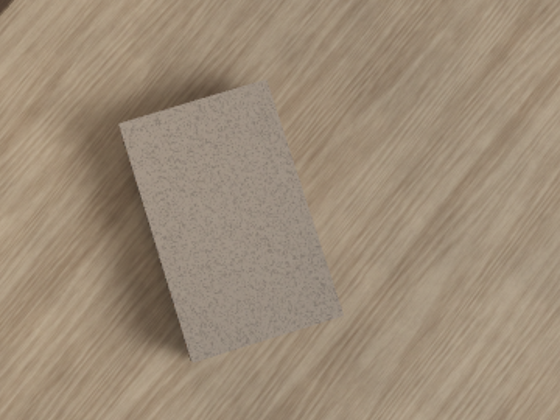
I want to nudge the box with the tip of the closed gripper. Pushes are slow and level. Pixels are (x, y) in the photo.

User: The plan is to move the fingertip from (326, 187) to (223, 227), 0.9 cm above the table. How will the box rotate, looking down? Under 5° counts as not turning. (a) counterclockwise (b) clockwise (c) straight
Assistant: c
